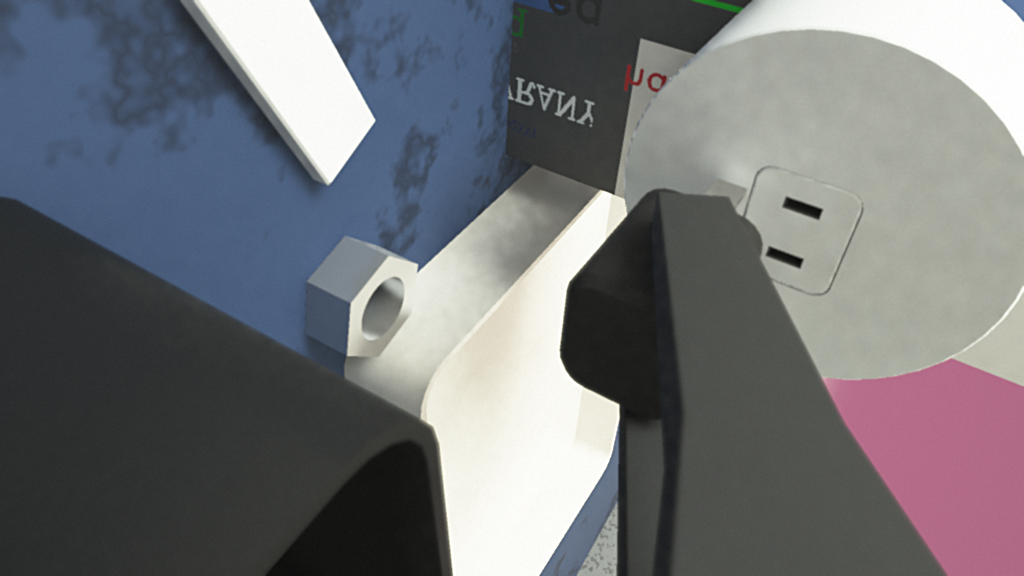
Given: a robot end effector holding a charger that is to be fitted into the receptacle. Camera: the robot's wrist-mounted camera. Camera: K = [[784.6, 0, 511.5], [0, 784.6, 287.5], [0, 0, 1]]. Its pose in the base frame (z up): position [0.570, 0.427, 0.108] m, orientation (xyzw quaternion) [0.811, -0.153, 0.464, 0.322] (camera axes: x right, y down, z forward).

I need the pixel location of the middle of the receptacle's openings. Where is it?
(793, 233)

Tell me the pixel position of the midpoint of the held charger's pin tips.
(725, 210)

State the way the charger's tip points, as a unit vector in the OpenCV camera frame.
[0.53, -0.56, 0.64]

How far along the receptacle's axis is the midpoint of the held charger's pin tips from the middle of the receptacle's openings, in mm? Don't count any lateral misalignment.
0 mm

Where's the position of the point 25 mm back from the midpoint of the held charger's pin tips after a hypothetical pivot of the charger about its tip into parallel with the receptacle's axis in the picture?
(680, 273)

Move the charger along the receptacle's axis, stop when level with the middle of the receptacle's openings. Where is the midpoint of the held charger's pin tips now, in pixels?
(726, 209)

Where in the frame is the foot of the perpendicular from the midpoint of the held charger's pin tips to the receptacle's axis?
(792, 234)

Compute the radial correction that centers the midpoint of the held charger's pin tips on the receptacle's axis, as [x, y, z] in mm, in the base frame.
[0.0, 0.1, 14.4]

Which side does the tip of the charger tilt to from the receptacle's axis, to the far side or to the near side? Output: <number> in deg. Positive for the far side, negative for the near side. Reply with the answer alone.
-1

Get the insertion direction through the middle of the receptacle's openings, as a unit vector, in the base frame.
[1.00, 0.00, 0.00]

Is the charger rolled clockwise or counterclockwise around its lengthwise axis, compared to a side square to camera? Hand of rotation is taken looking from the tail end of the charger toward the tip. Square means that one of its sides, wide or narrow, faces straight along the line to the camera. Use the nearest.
counterclockwise

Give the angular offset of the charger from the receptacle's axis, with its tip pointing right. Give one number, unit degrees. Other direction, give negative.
0

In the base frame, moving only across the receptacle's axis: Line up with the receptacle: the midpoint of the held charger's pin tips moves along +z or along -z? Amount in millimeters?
14 mm +z
